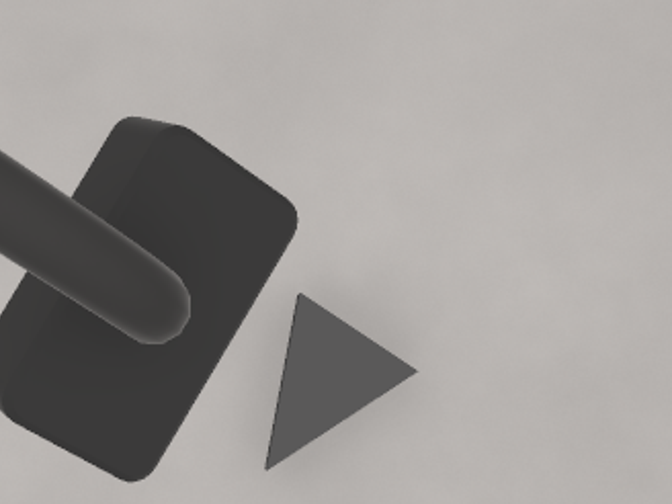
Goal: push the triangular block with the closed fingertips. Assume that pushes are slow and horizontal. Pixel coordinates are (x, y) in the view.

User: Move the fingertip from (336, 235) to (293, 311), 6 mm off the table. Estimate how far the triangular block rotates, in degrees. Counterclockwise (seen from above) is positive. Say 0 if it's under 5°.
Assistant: 27
